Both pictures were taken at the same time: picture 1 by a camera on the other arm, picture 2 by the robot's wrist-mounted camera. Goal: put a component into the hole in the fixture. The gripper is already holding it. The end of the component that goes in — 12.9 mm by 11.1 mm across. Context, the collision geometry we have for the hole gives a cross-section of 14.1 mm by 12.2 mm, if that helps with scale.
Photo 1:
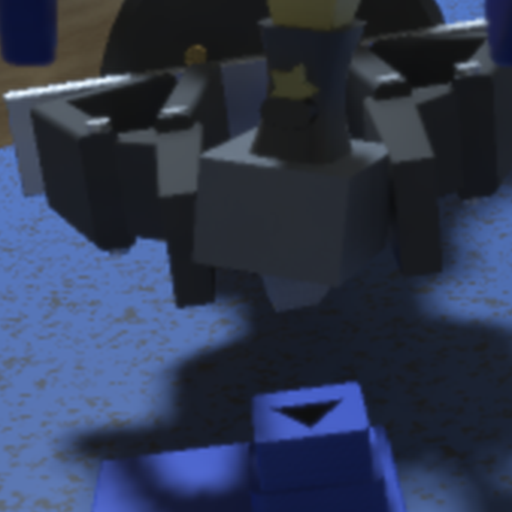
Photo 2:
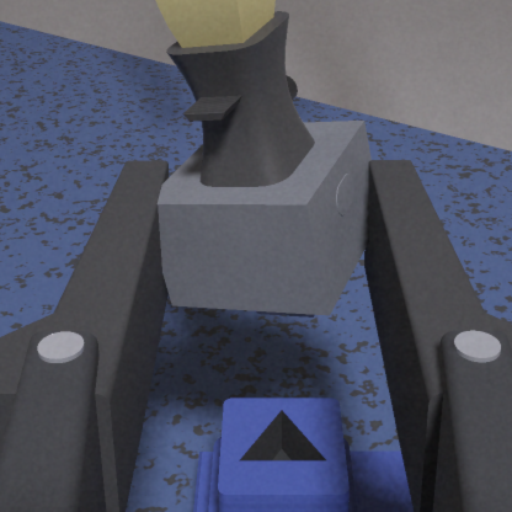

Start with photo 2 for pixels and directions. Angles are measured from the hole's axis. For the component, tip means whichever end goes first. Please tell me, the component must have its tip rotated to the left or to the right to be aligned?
To the left.

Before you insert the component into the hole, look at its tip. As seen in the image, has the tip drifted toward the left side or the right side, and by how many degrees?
The right side, 11 degrees

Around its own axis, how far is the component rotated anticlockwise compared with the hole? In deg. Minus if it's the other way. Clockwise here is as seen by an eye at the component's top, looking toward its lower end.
-22

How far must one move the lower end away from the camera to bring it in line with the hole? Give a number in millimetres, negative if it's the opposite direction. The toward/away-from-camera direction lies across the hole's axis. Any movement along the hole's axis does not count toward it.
-5.6

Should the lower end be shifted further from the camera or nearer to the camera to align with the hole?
Nearer
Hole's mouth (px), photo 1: [308, 411]
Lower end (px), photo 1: [287, 303]
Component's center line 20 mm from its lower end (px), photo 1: [297, 186]
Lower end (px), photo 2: [291, 305]
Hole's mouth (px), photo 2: [282, 442]
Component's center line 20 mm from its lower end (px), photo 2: [266, 194]
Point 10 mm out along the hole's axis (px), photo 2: [282, 393]
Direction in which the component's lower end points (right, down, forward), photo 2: [0.20, 0.90, 0.38]
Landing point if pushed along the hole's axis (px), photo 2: [290, 419]
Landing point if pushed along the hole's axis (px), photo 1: [301, 424]

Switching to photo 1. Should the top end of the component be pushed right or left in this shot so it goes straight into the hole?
Left.

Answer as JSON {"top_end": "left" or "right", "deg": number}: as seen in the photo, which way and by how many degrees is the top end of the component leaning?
{"top_end": "right", "deg": 11}
